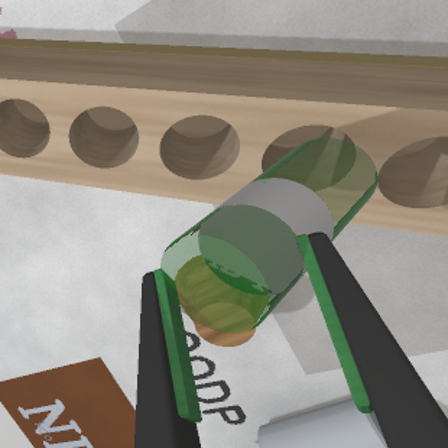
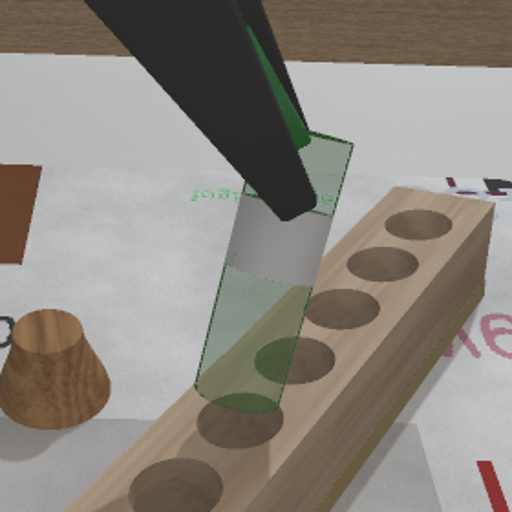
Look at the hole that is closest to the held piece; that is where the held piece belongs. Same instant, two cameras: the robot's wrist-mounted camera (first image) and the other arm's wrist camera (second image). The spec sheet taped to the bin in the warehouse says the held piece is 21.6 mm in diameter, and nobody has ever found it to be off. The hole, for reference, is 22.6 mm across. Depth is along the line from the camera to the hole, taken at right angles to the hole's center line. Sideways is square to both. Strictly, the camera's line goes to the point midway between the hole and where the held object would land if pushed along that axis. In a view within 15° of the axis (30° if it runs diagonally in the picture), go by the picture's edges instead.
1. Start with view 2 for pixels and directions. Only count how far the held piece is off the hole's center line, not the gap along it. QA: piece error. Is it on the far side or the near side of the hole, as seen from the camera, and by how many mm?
Near side, 3.4 mm
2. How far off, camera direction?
3.4 mm too close to the camera.
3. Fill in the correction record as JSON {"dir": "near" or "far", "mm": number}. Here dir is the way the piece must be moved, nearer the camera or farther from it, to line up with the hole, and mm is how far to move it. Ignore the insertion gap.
{"dir": "far", "mm": 3.4}
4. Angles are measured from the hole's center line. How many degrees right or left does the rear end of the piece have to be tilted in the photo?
20° left.
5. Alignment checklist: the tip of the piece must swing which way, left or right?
right
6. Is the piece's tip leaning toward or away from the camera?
It's leaning toward the camera.
